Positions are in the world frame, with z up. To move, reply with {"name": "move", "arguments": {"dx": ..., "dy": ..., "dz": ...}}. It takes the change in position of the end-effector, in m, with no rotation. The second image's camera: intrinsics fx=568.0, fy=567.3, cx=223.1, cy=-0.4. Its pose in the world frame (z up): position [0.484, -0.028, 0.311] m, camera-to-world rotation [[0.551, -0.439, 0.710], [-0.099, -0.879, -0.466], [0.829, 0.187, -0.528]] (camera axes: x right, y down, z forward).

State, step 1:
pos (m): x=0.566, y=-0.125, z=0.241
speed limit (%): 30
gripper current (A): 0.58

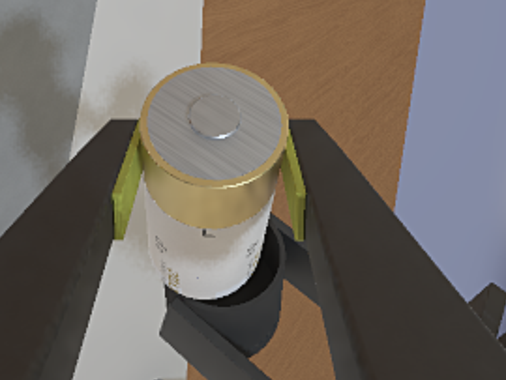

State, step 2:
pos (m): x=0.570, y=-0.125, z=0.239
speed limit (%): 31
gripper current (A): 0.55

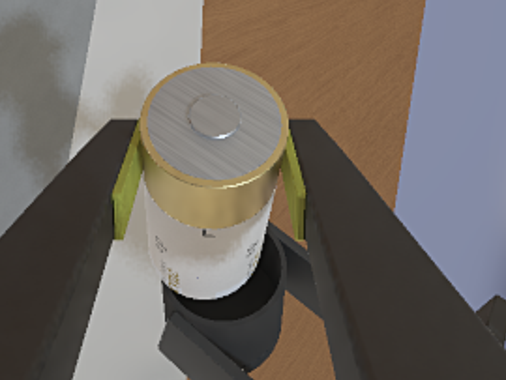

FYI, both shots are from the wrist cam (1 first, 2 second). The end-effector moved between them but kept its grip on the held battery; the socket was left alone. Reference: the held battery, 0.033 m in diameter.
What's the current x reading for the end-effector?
0.570 m
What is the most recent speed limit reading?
31%
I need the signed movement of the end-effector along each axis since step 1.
x=0.004, y=0.000, z=-0.002
